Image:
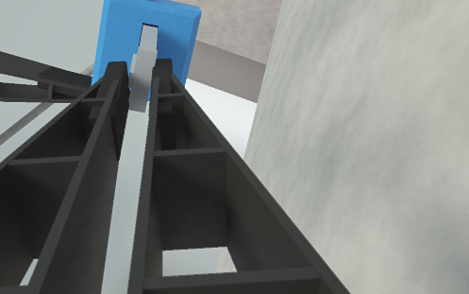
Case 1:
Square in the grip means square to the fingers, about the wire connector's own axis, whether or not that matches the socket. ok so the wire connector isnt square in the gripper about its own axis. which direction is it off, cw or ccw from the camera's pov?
cw

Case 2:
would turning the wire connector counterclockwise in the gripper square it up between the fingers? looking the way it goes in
yes

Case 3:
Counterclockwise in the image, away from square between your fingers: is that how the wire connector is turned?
No

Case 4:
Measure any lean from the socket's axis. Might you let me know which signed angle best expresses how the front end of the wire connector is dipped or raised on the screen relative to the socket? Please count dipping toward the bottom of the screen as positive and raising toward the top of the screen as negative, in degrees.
-5°

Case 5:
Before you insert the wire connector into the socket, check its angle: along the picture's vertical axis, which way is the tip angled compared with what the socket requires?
Up
